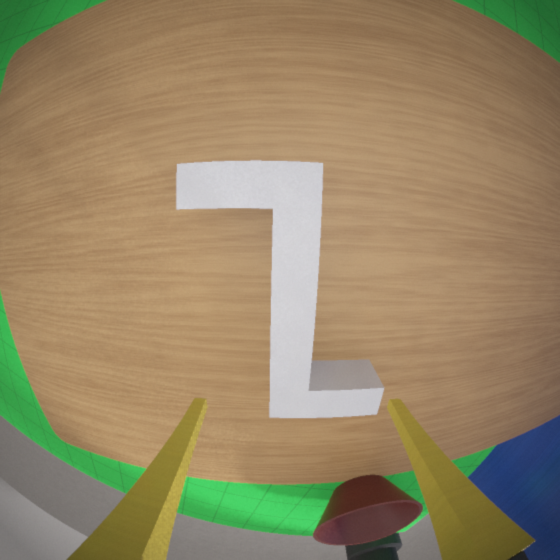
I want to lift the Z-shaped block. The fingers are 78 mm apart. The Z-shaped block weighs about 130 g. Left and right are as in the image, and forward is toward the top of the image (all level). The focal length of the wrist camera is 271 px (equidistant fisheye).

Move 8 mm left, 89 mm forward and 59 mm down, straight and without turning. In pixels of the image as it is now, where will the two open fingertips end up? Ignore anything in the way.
(208, 187) and (353, 191)

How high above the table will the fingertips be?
3 mm

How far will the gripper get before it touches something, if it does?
About 89 mm
